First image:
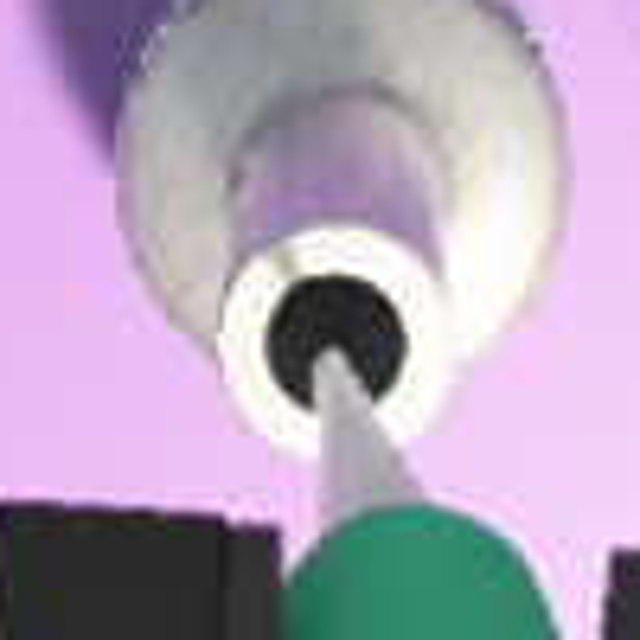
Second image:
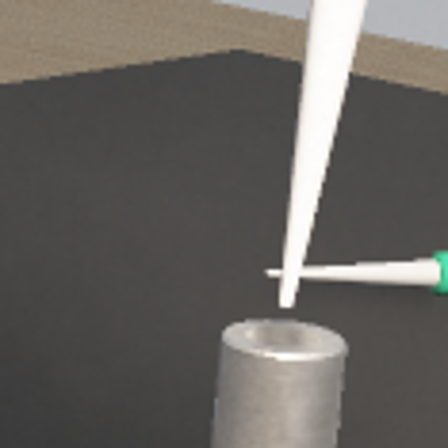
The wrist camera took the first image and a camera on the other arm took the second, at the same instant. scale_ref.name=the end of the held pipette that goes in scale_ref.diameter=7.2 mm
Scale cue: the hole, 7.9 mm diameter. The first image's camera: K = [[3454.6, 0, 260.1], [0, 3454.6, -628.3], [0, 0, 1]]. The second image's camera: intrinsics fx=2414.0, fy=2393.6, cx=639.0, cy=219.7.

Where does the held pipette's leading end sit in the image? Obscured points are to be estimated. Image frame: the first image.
(331, 363)
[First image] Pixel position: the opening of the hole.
(335, 345)
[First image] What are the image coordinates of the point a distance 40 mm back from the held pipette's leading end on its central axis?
(397, 599)
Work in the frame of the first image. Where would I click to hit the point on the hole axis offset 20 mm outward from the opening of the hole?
(331, 437)
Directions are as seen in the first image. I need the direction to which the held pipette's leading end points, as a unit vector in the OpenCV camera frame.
[-0.05, 0.04, 1.00]
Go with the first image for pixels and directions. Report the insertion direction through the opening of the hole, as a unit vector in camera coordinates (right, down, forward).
[0.03, 0.06, 1.00]
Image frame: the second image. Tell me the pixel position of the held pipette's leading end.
(285, 304)
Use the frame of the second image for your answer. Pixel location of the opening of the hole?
(284, 336)
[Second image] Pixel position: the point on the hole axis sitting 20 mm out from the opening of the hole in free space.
(302, 152)
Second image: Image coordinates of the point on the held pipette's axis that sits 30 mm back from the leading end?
(333, 28)
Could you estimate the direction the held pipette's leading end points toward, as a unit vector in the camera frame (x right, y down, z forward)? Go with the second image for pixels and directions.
[-0.20, 0.95, 0.25]
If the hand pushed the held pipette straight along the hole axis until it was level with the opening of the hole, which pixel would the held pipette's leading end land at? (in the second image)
(282, 336)
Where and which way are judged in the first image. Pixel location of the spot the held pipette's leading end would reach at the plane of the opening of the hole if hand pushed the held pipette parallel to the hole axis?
(332, 348)
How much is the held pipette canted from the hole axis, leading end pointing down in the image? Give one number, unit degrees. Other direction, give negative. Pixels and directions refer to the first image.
-1
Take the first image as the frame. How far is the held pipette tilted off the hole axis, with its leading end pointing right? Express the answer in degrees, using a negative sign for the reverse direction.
-4
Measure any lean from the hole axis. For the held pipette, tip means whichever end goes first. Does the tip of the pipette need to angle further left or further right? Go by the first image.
Further right
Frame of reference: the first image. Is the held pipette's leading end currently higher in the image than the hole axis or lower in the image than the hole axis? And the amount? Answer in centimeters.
0.0 cm
